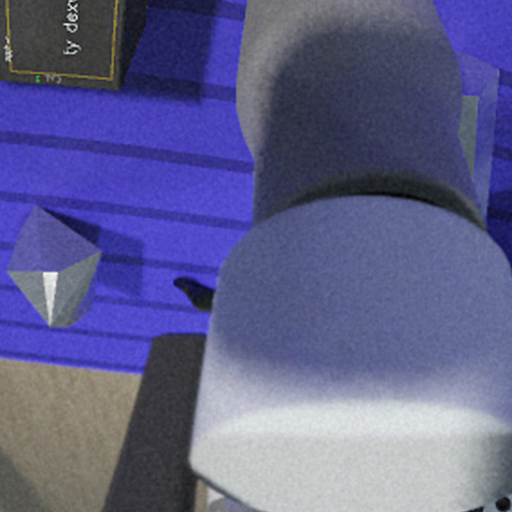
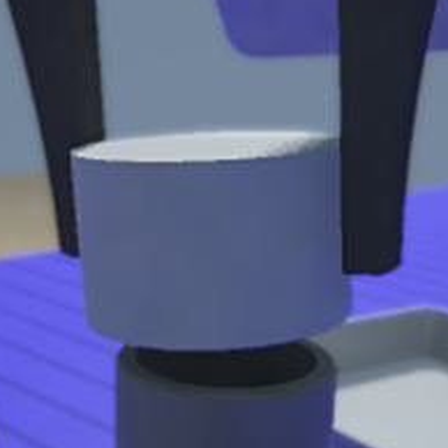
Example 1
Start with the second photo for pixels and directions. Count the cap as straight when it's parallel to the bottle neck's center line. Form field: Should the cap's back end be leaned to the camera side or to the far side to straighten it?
The back end should be leaned 2° to the camera side.
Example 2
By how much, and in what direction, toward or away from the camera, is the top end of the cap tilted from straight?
2° away from the camera
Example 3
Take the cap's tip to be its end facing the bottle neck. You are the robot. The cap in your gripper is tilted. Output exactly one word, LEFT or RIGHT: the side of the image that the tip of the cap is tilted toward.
RIGHT
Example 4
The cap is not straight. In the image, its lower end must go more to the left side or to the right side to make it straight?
left
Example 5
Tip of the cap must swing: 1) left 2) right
1
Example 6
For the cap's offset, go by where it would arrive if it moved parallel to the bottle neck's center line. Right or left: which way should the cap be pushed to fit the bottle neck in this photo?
It should be pushed to the right.
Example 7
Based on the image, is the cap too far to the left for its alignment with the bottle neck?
Yes
